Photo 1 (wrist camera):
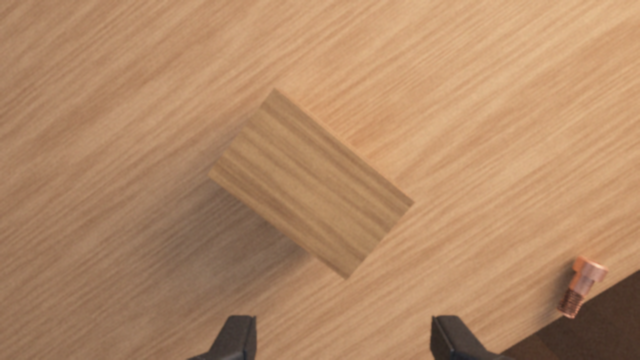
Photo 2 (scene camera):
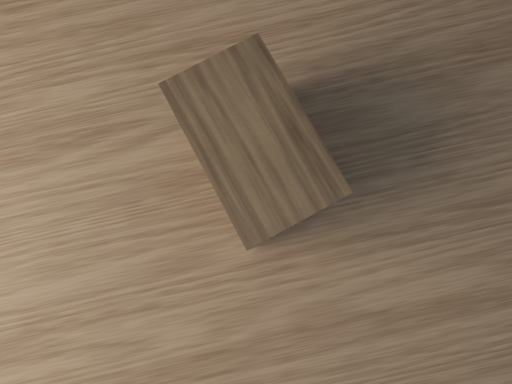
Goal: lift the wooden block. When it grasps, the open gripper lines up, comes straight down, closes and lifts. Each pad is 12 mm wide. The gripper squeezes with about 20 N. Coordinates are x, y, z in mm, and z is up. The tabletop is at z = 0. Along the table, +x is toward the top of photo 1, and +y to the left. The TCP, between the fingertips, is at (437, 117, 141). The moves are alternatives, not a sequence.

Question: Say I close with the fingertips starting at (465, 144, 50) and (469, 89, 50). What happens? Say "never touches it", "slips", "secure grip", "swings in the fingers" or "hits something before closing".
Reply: hits something before closing

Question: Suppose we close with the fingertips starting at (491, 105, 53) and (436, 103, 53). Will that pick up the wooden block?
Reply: No.

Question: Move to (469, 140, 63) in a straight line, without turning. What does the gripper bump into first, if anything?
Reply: The wooden block

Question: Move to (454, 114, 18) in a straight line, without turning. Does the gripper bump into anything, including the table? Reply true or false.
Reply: true
